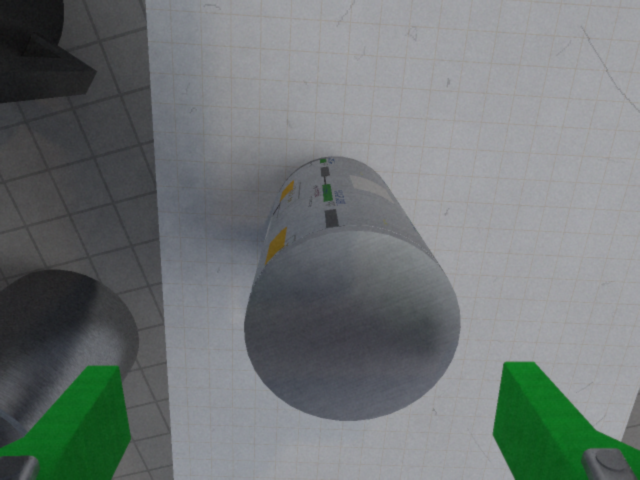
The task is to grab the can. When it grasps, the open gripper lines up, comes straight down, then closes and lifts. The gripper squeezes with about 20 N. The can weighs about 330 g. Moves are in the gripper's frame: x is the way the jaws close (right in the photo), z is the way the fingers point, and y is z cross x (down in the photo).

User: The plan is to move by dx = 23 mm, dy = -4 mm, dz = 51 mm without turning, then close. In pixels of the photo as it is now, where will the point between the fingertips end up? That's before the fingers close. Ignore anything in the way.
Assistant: (377, 294)

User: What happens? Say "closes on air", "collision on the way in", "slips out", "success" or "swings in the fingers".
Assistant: success
